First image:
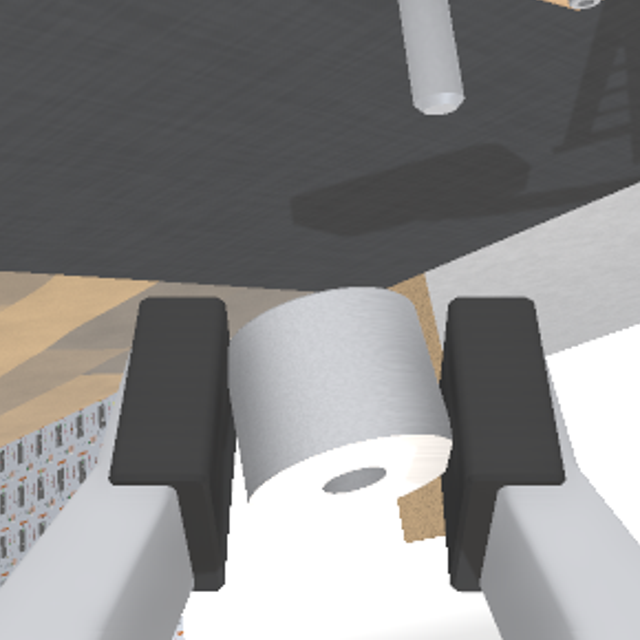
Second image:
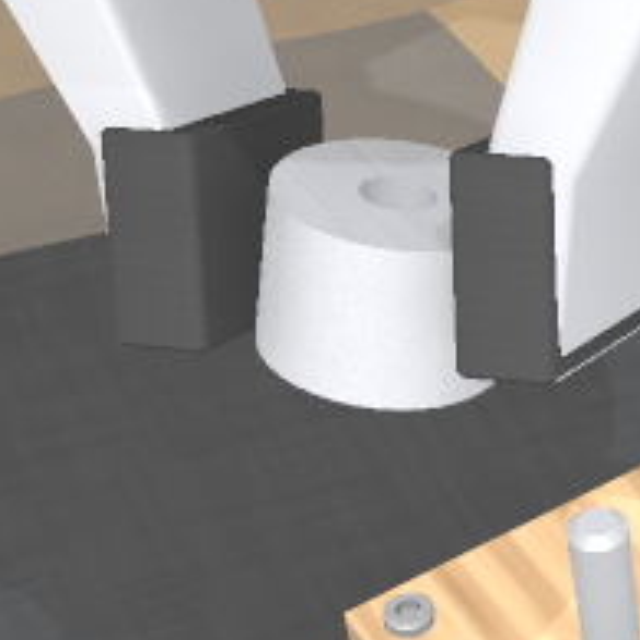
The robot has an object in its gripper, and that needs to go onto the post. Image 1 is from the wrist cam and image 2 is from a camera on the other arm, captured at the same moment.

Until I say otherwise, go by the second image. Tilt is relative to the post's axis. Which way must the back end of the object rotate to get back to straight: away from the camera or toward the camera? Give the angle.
Toward the camera, 12°

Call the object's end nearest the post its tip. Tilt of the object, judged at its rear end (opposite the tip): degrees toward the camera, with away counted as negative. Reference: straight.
-12°

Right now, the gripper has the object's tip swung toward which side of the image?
Left

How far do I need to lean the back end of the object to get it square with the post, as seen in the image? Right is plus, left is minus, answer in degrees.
-15°

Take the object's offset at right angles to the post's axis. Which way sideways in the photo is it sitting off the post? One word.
left

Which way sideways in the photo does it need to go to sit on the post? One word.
right

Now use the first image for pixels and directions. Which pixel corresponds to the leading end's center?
(320, 335)

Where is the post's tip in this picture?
(440, 109)

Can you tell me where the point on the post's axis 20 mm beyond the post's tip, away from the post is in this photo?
(466, 275)

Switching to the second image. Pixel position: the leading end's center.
(380, 349)

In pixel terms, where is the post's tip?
(596, 522)

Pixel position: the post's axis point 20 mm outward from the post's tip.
(577, 376)

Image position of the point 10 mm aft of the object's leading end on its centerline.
(391, 255)

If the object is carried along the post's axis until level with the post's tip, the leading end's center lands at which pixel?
(415, 526)

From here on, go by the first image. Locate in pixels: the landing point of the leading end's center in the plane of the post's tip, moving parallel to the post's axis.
(301, 136)

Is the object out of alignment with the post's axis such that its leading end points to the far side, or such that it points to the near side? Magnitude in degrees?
17° to the far side

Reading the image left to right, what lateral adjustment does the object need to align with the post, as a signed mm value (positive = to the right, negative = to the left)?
+18 mm

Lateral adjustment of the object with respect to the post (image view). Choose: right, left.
Right
